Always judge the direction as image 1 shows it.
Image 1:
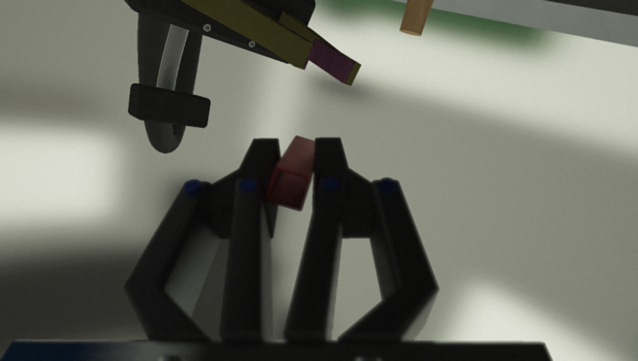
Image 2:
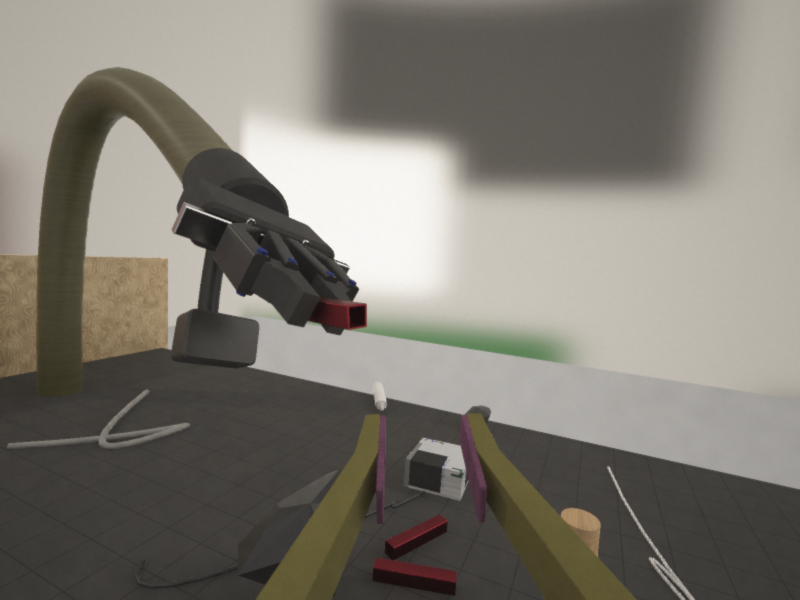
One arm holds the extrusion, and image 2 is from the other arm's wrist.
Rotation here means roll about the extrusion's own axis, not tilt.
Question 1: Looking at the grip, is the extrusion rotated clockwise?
Yes
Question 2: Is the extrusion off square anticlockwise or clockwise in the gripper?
Clockwise
